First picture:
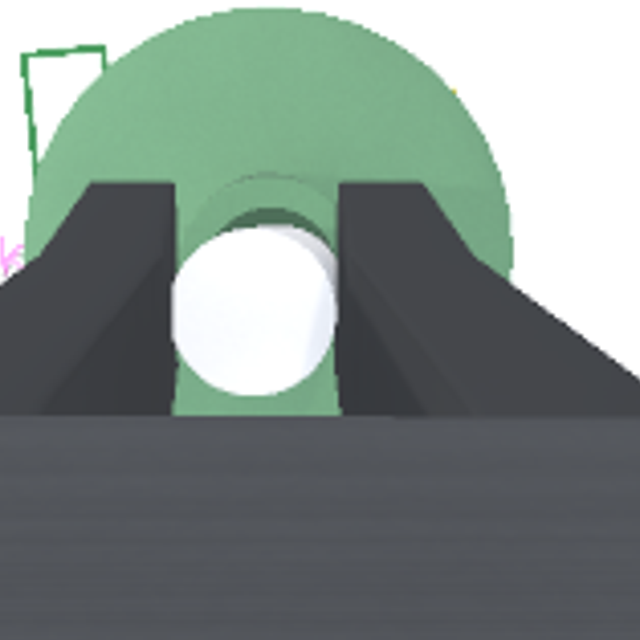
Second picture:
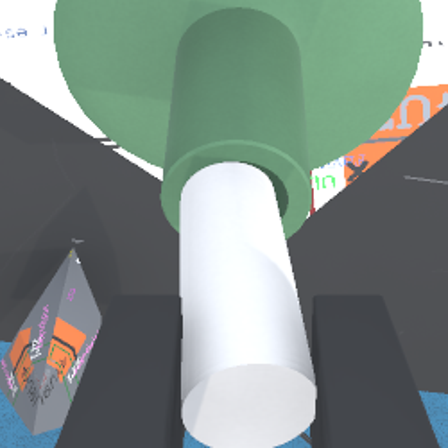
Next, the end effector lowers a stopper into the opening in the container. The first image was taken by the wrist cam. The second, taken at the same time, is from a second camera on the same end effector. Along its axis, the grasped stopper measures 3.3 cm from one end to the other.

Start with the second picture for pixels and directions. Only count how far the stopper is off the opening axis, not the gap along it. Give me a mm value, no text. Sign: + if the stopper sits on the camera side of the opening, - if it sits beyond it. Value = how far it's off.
1
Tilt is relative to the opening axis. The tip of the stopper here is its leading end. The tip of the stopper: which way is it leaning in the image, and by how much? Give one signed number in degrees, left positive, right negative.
5°
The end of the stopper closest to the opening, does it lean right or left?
It leans left.
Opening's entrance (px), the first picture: (270, 274)
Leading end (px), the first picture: (281, 285)
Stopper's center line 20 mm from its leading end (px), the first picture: (264, 300)
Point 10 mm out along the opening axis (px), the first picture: (271, 280)
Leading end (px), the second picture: (227, 198)
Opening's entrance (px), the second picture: (236, 200)
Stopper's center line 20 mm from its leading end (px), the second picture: (240, 315)
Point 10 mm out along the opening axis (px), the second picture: (235, 255)
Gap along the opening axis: 1 mm
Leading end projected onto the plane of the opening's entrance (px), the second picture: (227, 194)
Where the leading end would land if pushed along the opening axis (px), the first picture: (281, 285)
